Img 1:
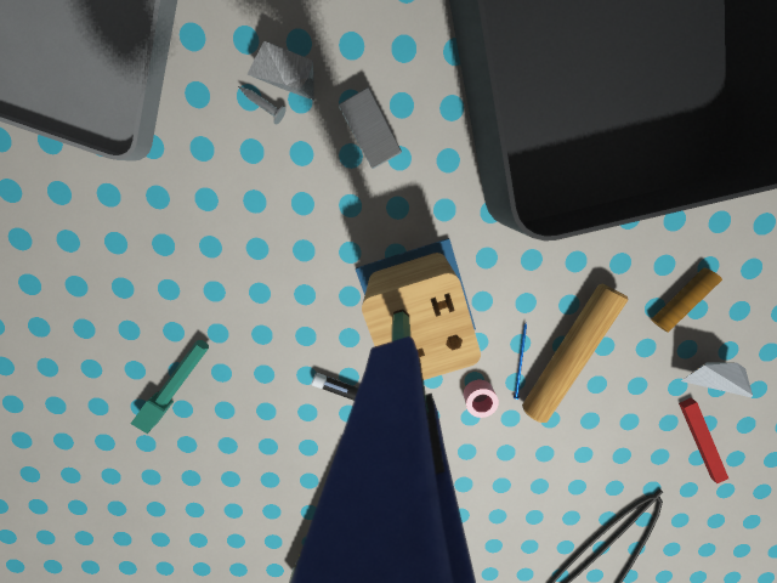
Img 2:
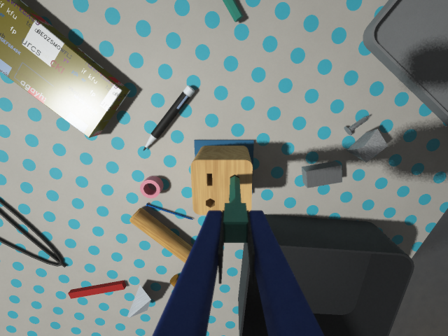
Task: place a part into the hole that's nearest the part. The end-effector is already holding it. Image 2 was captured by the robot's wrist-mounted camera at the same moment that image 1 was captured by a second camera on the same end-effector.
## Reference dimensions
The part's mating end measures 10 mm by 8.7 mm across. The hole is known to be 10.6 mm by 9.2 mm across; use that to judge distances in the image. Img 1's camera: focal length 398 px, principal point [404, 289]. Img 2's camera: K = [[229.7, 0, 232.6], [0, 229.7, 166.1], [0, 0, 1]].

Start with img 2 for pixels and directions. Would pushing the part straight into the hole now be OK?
Yes. It's lined up and straight, so guide it straight in.
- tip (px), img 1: [400, 320]
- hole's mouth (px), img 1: [400, 317]
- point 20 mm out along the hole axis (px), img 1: [401, 331]
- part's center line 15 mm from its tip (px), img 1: [400, 330]
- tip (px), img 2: [234, 180]
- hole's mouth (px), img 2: [234, 179]
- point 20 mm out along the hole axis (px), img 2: [234, 188]
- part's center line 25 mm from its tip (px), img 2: [234, 191]
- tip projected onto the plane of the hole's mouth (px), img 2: [234, 179]
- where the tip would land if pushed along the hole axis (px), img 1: [400, 317]
